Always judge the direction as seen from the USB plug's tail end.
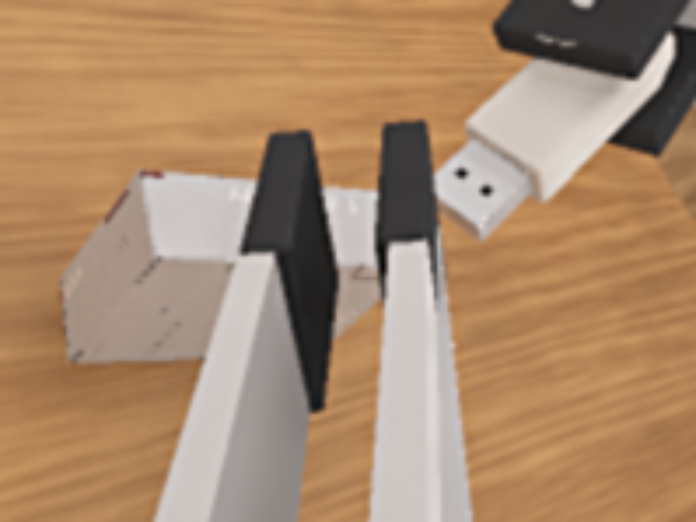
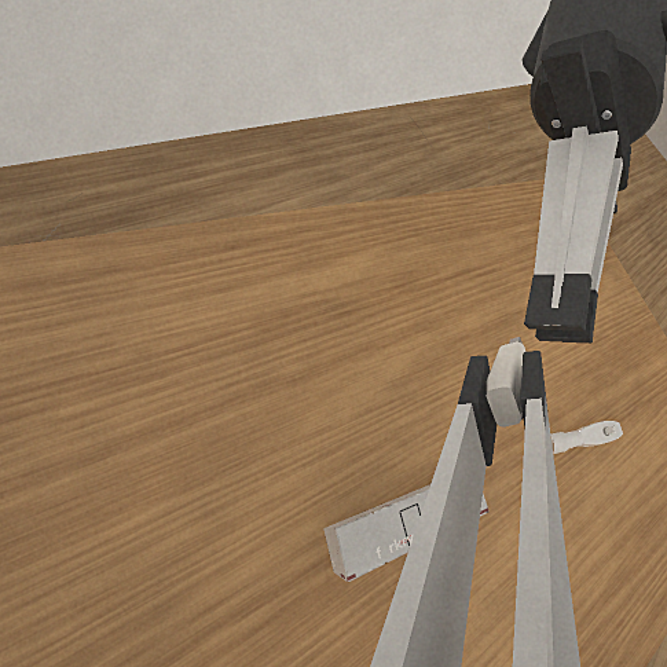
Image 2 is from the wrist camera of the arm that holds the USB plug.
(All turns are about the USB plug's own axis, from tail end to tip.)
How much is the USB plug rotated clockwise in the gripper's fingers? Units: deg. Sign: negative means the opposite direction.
-11
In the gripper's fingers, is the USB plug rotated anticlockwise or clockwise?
anticlockwise
